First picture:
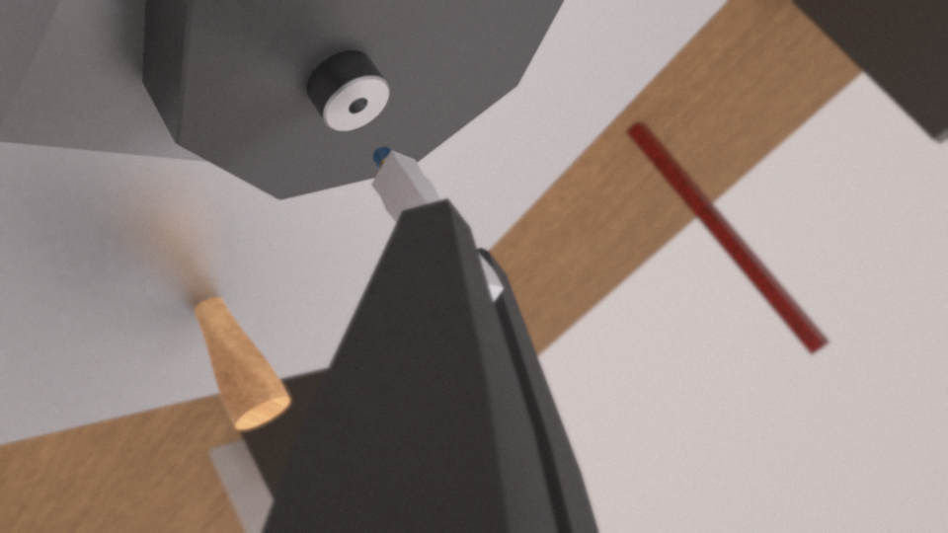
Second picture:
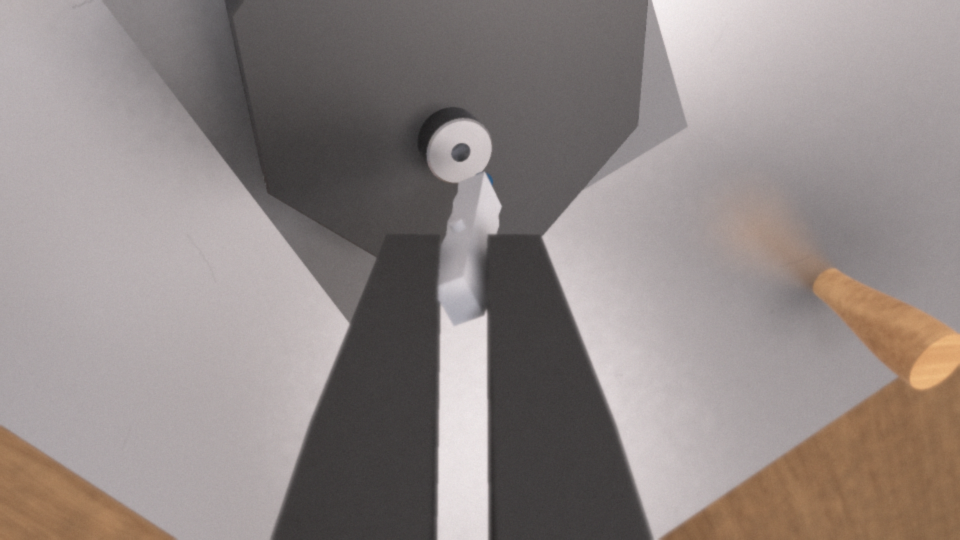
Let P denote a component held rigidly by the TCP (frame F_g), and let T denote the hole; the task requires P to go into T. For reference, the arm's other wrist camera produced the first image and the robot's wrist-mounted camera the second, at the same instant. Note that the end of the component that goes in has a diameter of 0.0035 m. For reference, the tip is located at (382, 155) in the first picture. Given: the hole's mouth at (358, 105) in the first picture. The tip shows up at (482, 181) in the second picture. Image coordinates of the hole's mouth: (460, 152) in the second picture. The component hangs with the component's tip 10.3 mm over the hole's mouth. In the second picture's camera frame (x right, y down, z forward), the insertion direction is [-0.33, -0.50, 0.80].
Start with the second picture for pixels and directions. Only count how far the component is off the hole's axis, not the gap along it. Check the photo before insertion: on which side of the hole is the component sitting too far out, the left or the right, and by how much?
The right, 0.6 mm
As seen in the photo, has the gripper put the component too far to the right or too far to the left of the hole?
It has put it too far to the right.
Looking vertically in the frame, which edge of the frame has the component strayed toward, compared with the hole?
The bottom edge
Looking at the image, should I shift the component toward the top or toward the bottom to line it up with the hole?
Shift it toward the top of the image.
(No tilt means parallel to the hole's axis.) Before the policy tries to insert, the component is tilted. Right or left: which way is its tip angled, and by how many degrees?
Right, 24 degrees
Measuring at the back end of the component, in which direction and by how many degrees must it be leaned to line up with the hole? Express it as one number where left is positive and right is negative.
-24°
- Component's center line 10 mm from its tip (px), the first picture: (402, 185)
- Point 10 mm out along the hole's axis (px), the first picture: (386, 147)
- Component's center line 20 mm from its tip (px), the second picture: (472, 232)
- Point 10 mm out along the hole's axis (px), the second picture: (478, 173)
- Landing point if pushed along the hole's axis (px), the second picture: (464, 158)
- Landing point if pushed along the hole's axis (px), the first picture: (353, 112)
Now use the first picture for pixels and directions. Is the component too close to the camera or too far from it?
Too far
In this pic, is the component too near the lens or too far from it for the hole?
Too far
